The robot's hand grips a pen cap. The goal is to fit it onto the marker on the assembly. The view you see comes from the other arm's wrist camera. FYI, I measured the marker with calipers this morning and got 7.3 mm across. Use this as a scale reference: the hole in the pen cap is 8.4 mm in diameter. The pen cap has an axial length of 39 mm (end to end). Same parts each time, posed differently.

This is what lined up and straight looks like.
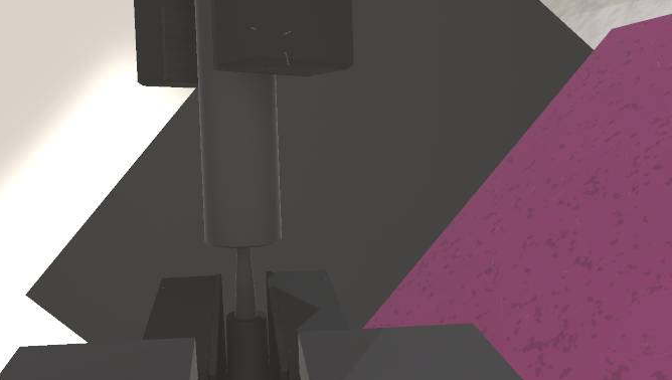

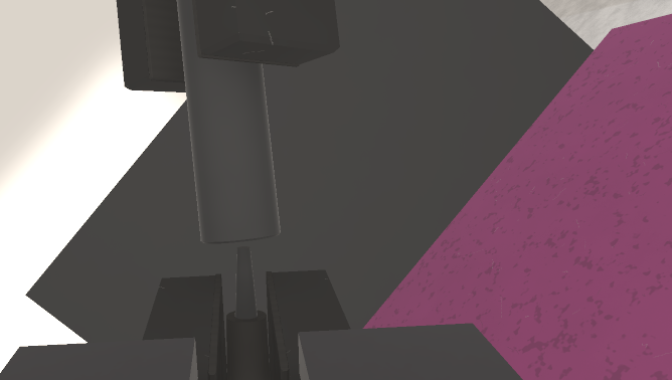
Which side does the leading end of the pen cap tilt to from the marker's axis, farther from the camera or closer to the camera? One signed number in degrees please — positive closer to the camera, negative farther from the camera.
+5
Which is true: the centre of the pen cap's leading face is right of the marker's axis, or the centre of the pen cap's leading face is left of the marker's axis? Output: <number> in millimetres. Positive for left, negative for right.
+0.3
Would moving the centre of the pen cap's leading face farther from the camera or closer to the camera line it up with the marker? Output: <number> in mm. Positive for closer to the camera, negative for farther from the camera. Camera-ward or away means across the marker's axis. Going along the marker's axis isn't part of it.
-3.5
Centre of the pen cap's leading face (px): x=241, y=238
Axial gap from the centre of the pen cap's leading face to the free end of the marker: 2.2 mm

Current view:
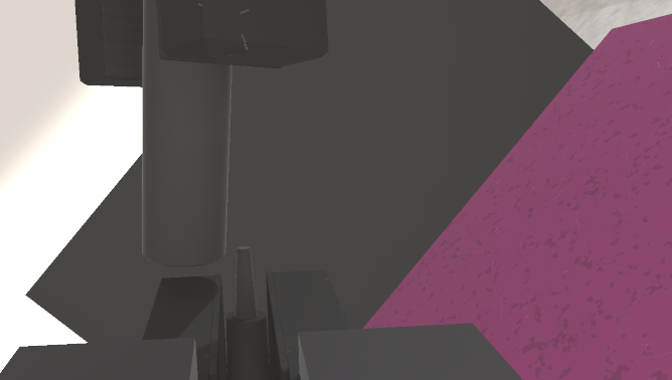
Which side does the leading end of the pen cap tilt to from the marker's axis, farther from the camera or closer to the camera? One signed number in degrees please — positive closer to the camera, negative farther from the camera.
-8
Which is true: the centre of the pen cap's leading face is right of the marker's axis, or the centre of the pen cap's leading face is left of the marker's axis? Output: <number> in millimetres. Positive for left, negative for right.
+9.2
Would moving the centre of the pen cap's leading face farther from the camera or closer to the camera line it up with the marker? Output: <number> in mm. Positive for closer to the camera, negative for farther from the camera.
-6.7
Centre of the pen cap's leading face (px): x=184, y=252
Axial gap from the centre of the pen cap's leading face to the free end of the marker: 1.1 mm

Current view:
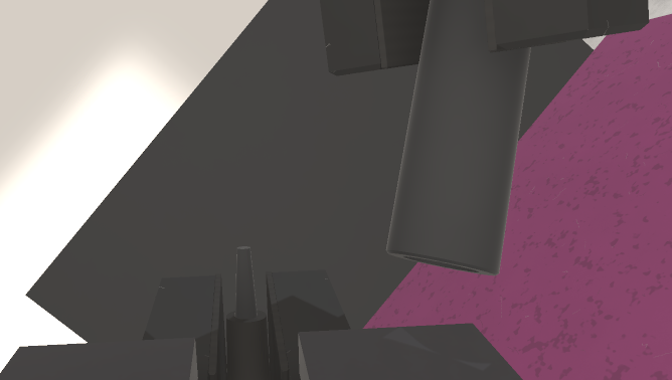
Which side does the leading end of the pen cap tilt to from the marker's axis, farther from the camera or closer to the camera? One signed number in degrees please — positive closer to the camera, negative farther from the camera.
+14
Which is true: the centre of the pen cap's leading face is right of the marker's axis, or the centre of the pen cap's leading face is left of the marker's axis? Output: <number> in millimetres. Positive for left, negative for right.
-26.1
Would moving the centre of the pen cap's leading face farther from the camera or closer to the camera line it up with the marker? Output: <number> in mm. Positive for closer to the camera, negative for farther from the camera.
-21.1
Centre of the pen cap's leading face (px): x=440, y=264
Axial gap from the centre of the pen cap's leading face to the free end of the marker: 2.0 mm

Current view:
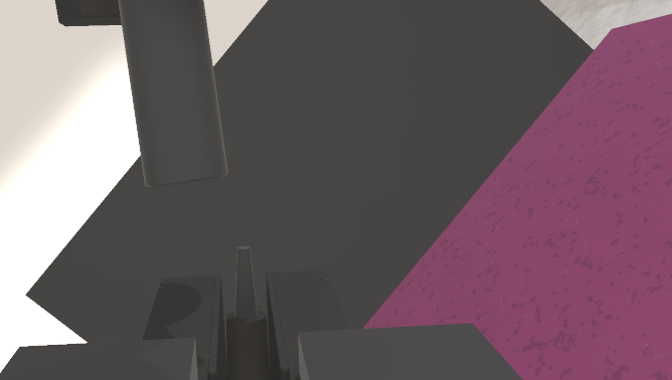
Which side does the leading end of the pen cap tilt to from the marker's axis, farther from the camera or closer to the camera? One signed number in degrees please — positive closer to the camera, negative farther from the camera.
+1
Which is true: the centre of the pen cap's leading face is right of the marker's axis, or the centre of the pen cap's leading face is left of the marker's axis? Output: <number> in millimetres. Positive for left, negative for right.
+8.3
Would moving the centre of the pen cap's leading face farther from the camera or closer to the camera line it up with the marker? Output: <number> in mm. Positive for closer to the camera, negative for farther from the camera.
-6.4
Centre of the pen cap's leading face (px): x=187, y=180
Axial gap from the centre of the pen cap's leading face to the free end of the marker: 11.7 mm

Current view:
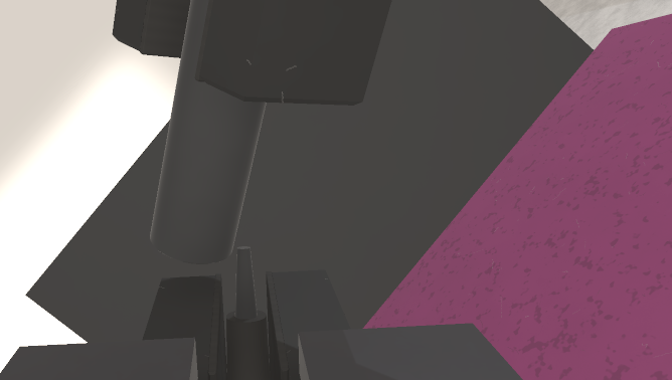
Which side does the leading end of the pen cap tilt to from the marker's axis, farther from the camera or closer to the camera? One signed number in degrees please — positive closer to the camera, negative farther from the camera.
-17
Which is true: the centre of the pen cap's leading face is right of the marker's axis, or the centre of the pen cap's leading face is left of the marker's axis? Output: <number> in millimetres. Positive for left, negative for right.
+8.0
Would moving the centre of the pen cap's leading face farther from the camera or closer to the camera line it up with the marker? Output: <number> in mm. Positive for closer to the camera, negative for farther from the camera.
-6.5
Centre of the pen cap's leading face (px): x=191, y=243
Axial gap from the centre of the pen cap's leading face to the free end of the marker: 2.3 mm

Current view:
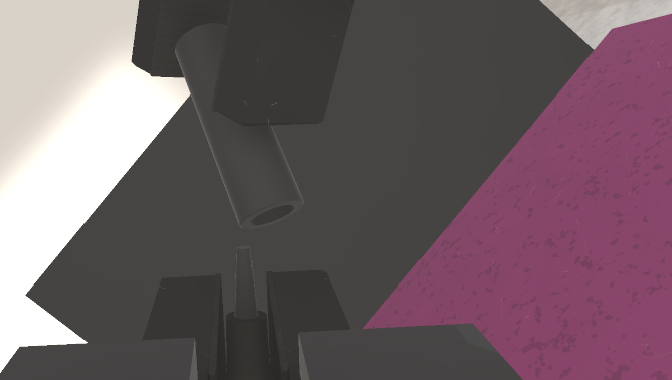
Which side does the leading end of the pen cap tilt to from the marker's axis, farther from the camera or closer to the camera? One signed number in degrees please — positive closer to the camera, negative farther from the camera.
+24
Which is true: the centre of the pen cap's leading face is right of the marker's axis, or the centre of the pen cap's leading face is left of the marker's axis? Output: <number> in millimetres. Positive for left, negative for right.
-5.1
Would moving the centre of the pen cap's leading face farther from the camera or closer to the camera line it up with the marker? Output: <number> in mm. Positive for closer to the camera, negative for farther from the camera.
+10.3
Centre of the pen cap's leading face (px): x=272, y=215
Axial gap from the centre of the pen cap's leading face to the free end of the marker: 3.7 mm

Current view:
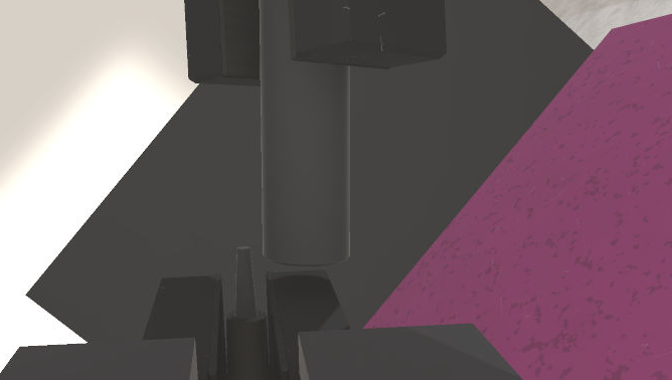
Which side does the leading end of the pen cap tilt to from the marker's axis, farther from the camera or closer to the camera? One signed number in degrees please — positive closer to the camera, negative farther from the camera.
-2
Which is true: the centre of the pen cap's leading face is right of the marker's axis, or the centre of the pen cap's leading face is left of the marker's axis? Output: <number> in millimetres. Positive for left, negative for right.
-9.4
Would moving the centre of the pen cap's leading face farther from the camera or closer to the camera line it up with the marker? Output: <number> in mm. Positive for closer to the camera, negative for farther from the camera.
-9.2
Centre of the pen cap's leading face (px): x=305, y=255
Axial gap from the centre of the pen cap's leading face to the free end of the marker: 0.4 mm
